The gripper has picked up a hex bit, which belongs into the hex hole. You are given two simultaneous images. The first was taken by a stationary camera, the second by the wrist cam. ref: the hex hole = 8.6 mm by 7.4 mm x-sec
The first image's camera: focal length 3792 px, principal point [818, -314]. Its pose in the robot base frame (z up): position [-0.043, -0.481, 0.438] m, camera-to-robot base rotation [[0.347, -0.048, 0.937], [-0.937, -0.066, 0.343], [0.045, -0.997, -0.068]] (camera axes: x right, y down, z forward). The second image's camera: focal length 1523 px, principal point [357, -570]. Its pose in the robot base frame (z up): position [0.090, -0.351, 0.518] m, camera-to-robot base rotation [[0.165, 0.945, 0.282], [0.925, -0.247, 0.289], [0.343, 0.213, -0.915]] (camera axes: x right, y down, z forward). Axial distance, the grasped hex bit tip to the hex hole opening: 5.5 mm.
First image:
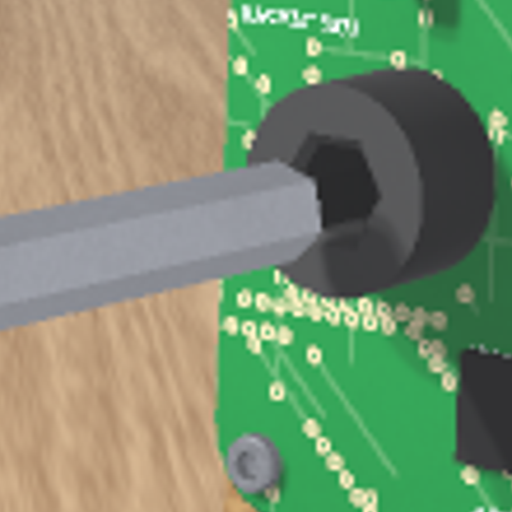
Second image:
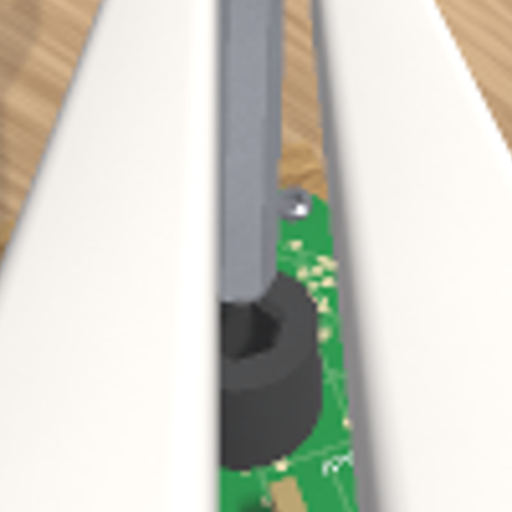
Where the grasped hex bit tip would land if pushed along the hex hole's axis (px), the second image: [243, 319]
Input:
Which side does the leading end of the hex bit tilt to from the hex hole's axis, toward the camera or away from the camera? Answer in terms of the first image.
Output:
Toward
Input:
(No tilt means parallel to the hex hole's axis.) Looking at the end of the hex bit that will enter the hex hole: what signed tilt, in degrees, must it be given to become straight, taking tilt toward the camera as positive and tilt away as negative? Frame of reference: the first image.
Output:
-4°
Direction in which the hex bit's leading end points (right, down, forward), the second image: [-0.04, 0.98, 0.22]
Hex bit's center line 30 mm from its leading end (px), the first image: [28, 267]
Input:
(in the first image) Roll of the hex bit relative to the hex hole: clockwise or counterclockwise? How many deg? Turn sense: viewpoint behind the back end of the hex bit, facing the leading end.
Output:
Clockwise, 15°
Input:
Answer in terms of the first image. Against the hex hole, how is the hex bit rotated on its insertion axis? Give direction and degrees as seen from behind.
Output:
Clockwise 15°
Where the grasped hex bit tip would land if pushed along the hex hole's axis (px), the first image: [329, 199]
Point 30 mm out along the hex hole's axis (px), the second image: [230, 102]
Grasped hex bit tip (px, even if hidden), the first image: [289, 209]
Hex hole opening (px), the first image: [332, 191]
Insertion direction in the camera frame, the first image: [0.48, -0.04, 0.88]
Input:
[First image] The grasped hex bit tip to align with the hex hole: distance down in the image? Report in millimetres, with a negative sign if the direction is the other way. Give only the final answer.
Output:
-0.6
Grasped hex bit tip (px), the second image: [240, 280]
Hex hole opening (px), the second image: [242, 324]
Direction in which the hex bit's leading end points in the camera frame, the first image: [0.54, -0.03, 0.84]
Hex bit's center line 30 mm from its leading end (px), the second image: [246, 52]
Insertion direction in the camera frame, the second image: [0.03, 0.97, 0.24]
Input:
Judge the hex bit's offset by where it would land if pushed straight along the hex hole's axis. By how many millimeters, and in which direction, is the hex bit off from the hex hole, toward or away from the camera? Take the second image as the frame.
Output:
0.7 mm away from the camera
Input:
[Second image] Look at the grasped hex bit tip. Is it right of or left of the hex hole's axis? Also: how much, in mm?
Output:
Right, 0.1 mm
